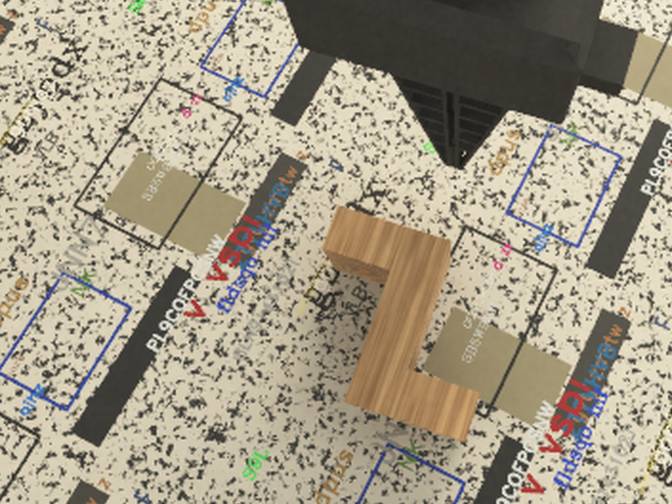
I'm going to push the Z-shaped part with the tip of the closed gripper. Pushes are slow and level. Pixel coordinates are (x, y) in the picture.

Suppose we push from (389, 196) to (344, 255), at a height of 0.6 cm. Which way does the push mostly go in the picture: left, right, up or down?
down

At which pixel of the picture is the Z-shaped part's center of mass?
(401, 325)

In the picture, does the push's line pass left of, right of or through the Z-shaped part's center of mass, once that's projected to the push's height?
Left of it

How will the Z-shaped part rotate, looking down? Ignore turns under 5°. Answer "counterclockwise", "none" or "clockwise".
counterclockwise
